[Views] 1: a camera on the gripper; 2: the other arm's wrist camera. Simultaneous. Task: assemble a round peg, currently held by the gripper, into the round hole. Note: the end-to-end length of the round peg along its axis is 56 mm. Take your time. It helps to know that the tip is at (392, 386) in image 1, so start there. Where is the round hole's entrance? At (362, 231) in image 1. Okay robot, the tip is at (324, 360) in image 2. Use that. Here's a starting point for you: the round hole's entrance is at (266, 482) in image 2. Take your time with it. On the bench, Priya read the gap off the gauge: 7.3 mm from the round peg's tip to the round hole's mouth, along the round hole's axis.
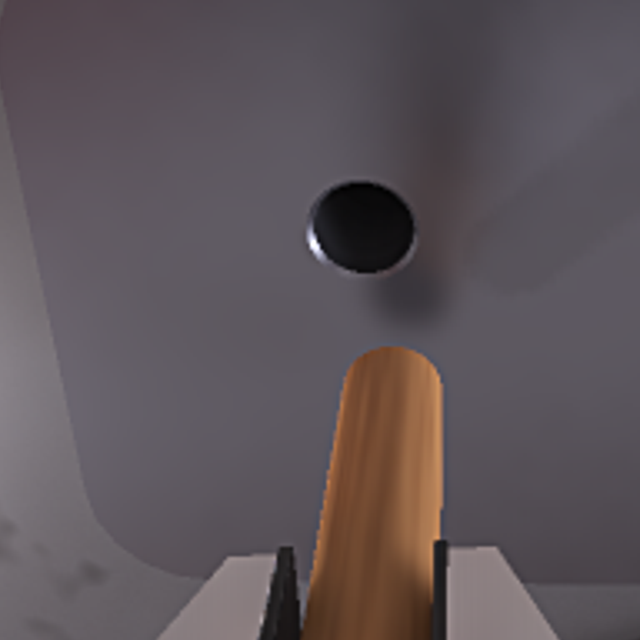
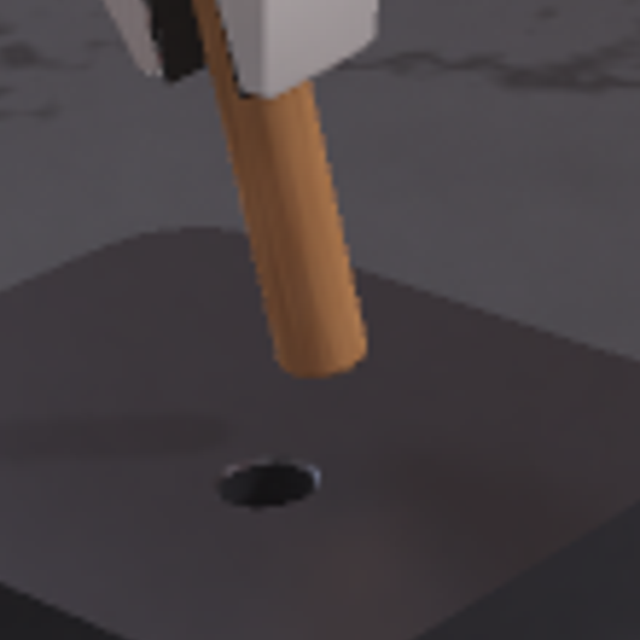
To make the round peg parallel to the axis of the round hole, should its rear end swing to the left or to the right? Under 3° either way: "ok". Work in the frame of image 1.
ok
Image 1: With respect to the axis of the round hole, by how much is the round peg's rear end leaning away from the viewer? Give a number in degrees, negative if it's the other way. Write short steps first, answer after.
If it were straight, the round peg would be seen about 36° from end-on
It's seen about 30° from end-on
Its rear end leans 36 - 30 = 6° toward the viewer, so its tip points away from the viewer
So: -6
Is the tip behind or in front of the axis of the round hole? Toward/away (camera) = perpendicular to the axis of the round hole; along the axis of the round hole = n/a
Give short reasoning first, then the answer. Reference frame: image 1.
Image 1: tip at (392, 386), round hole at (362, 231)
Image 2: tip at (324, 360), round hole at (266, 482)
Let g be the gap along the axis, d the offset away from image 1's camera, and s the offset to the right in image 1
s ≈ 5.4 mm
In image 1 it looks 12.4 mm out along the axis: 0.48 g + 0.88 d - 0.05 s = 12.4
In image 2 it looks 10.9 mm out along the axis: 0.89 g + 0.21 d + 0.41 s = 10.9
Solving: g = 7.3 mm, d = 10.4 mm
So: Behind
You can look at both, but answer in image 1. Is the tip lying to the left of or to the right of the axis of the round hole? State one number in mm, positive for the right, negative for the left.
5.4
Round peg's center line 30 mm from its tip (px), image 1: (371, 634)
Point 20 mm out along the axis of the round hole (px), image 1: (329, 357)
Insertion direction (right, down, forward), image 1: [0.08, -0.38, 0.92]
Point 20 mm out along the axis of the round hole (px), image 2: (242, 285)
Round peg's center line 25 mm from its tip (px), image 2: (268, 115)
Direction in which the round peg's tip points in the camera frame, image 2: [0.11, 0.81, 0.58]
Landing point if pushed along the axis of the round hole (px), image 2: (331, 429)
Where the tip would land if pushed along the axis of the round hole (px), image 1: (400, 340)
